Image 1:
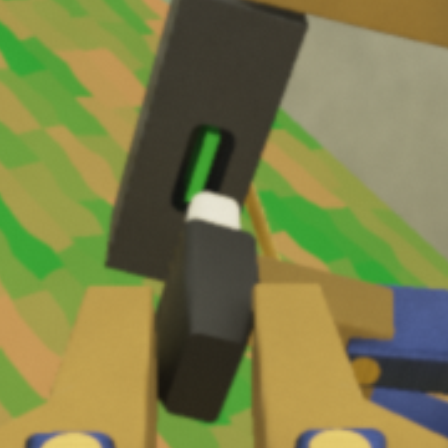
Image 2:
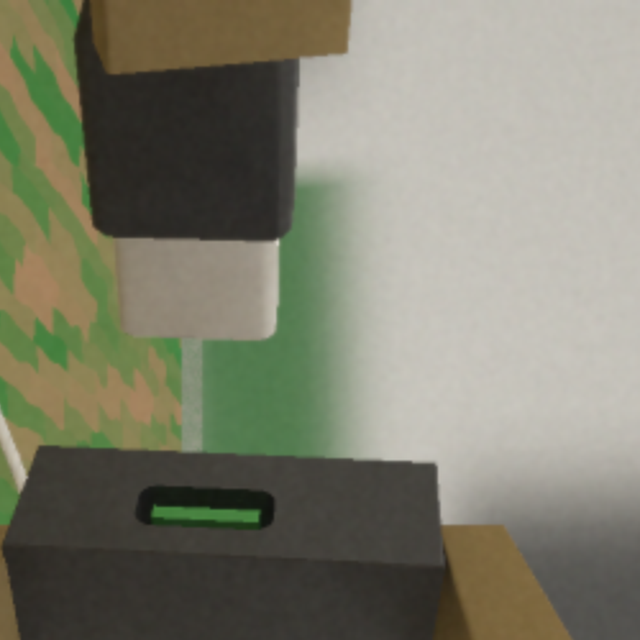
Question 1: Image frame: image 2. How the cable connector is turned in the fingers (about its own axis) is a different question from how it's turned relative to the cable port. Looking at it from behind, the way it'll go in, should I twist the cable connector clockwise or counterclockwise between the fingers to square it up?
counterclockwise

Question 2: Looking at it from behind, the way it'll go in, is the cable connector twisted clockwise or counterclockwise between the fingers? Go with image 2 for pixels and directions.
clockwise

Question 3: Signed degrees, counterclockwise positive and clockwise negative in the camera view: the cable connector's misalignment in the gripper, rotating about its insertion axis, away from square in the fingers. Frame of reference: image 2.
-18°
